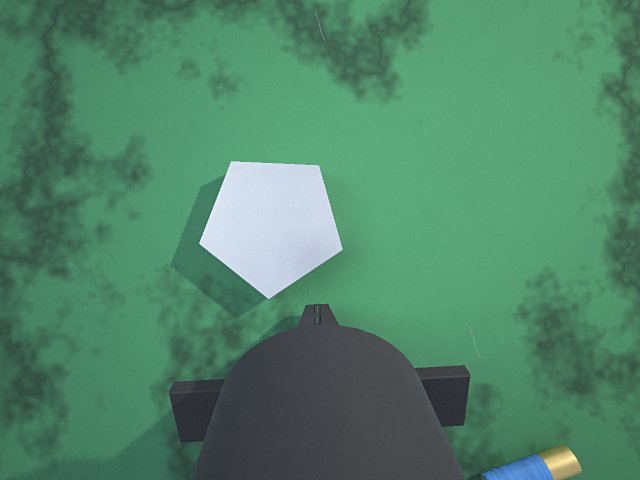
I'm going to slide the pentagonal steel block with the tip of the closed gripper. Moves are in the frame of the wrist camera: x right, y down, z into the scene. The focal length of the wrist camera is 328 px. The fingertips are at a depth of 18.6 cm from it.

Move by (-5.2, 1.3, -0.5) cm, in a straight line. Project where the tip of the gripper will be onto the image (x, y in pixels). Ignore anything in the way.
(223, 336)

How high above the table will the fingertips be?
1.1 cm

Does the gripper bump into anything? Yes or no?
No
